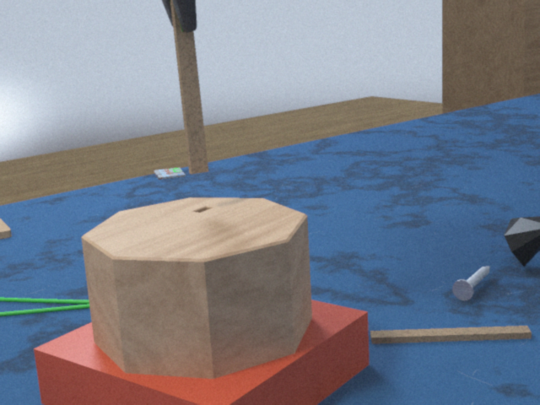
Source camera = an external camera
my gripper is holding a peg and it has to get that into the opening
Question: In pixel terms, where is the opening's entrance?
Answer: [203, 209]
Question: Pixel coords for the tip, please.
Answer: [199, 172]
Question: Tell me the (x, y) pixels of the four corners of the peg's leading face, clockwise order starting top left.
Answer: [189, 173], [206, 171], [208, 171], [191, 174]
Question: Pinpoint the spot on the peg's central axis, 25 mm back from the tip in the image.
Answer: [192, 113]
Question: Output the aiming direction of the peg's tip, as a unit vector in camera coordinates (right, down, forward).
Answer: [0.09, 0.98, 0.16]
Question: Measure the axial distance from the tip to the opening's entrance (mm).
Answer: 16 mm
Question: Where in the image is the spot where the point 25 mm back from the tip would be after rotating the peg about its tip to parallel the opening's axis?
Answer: [194, 114]
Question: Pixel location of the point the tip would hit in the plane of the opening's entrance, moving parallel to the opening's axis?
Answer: [202, 209]
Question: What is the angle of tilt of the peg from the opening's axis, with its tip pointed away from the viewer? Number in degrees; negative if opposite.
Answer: -6
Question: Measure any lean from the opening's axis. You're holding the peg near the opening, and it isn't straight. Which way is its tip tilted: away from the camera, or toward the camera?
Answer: toward
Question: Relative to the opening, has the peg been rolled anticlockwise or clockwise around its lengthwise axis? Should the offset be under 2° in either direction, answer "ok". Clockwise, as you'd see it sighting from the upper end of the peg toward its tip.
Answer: Clockwise
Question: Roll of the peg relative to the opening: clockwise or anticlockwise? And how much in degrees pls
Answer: Clockwise, 26°
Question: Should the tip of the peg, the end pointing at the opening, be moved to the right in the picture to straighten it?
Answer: No
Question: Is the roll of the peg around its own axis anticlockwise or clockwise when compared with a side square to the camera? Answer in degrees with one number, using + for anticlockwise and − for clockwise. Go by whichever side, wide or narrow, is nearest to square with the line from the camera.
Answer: 21
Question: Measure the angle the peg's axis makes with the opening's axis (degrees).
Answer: 6°
